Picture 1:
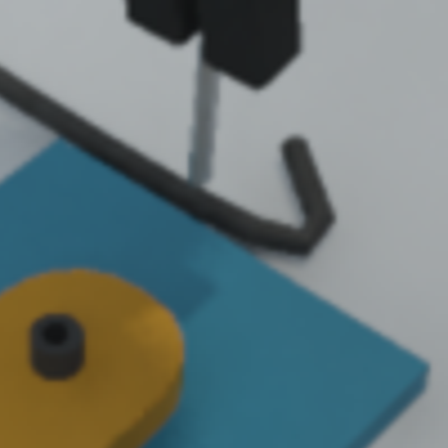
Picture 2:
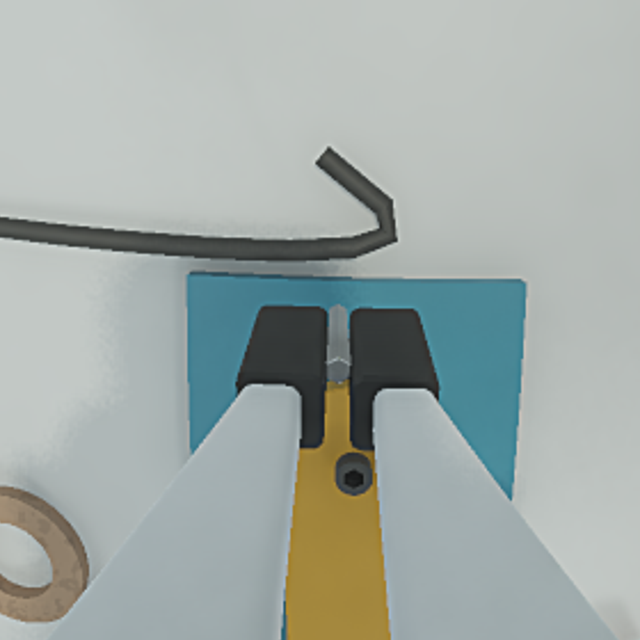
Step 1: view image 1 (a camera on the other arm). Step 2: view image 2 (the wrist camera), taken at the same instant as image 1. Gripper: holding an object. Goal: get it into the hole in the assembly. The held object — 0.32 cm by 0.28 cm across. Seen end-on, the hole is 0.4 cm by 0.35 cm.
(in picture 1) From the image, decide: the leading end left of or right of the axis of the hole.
right

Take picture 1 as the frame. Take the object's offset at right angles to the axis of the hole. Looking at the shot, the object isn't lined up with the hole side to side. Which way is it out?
Right

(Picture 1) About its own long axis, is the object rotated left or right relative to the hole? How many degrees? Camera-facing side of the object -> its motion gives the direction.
Unclear from this view: probably between 21 degrees left and 12 degrees right. I'd look again from closer, or from another side.

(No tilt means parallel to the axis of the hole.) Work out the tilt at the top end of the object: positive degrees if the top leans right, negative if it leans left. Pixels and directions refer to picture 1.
+2°

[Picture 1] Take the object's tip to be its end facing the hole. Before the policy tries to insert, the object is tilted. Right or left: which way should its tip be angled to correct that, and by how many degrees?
Right, 2 degrees

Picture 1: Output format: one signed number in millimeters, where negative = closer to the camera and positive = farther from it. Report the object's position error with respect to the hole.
25.9
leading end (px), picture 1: (199, 180)
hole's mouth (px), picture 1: (56, 333)
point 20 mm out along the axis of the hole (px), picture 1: (53, 216)
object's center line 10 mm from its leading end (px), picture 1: (204, 121)
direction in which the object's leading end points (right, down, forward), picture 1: [-0.03, 0.80, 0.60]
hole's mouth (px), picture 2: (354, 479)
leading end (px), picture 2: (337, 313)
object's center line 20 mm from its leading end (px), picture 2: (338, 335)
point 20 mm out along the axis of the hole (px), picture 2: (356, 532)
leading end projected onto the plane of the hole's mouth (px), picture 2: (338, 311)
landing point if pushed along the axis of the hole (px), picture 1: (199, 186)
